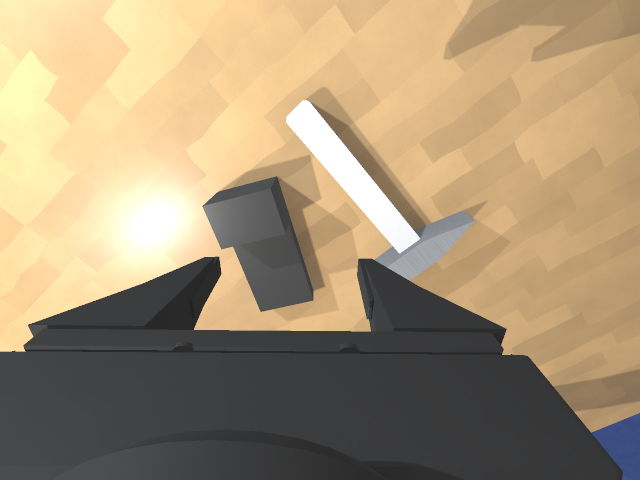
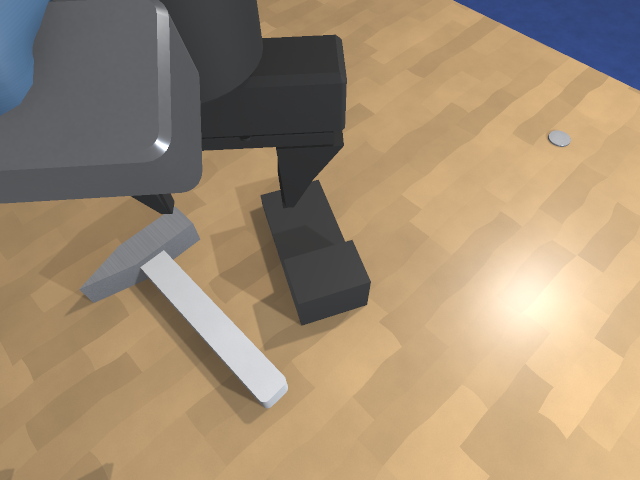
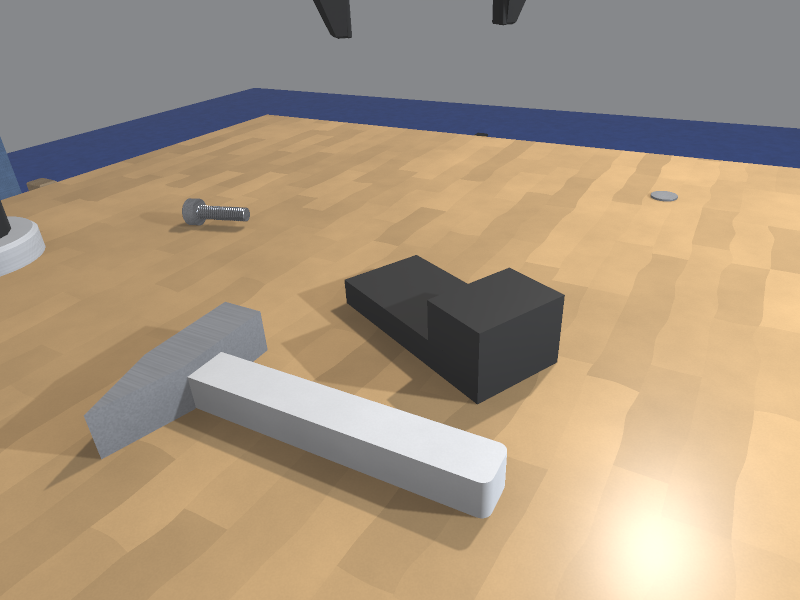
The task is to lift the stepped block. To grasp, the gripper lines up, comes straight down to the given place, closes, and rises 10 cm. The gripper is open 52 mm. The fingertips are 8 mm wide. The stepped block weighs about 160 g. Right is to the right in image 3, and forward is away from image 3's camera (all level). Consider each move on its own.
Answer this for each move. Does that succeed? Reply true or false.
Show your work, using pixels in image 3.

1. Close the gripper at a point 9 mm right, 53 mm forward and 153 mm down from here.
Open fingertips: (398, 343) and (488, 322)
Their height above the table: 17 mm
Way in: a finger hits the stepped block at (495, 286).
Answer: false

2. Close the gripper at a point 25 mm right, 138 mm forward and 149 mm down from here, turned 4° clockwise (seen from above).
Open fingertips: (422, 261) and (497, 250)
Their height above the table: 21 mm
Way in: clear.
Between the pads: nothing. They close 4 mm short of it.
Answer: false
